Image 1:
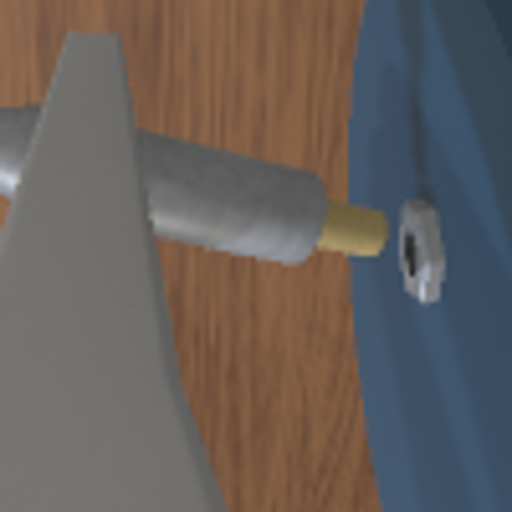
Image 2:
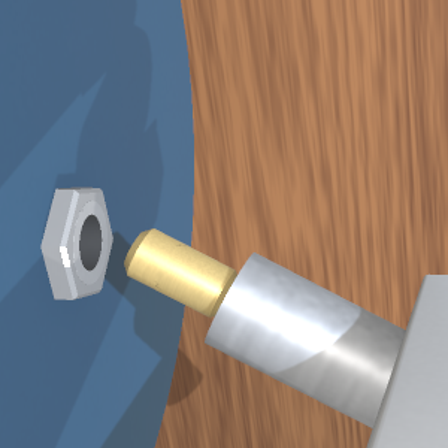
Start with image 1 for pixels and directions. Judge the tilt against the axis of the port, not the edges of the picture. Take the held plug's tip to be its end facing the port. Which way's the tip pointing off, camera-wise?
Away from the camera.
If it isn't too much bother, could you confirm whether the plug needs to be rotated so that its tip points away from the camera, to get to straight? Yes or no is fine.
No
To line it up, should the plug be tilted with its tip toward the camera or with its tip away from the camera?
Tilt it 24.0° with its tip toward the camera.
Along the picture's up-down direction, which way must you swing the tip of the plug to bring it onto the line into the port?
Upward
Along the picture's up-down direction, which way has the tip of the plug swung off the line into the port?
Downward
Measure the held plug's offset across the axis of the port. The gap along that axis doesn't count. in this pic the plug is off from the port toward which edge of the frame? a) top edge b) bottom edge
a
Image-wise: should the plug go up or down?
Down
